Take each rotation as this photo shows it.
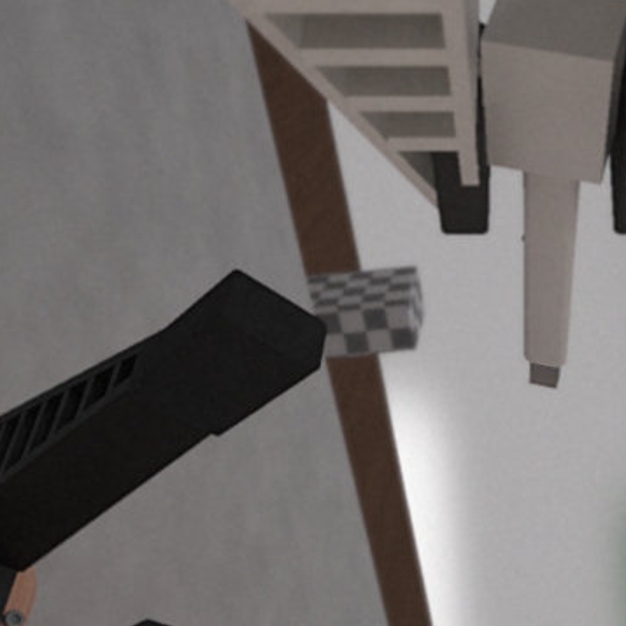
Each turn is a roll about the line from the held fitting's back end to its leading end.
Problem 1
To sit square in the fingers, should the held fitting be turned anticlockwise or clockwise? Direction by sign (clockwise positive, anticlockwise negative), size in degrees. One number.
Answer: -13

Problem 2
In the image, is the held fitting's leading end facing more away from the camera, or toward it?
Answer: away

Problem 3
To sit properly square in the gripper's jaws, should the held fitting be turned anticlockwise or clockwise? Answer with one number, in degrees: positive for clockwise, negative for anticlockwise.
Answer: -13
